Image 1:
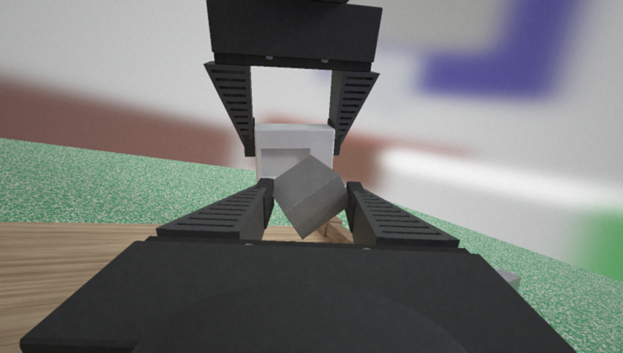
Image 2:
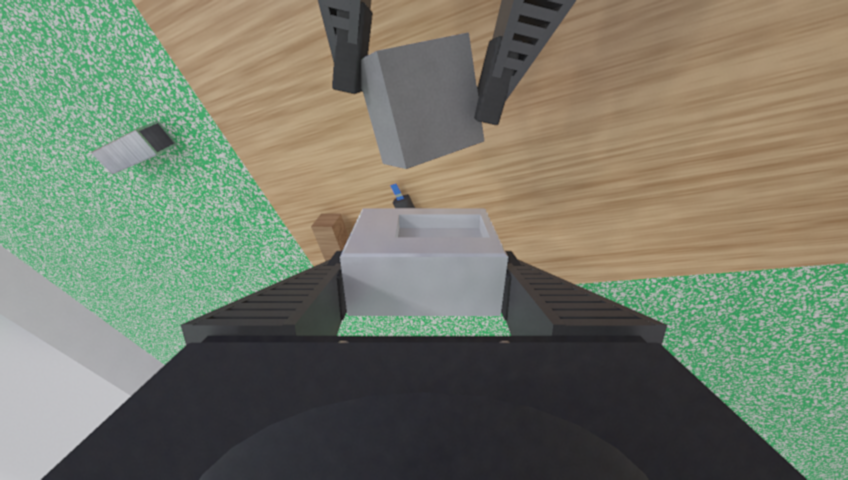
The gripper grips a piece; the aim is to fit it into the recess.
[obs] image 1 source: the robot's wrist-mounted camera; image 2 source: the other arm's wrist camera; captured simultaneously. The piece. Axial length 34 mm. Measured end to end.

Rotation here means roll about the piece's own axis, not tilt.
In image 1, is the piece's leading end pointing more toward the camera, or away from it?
away
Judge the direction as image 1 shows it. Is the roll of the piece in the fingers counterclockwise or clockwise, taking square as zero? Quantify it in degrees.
counterclockwise, 29.1 deg
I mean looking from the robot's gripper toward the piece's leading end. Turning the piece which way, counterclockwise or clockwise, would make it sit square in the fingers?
clockwise
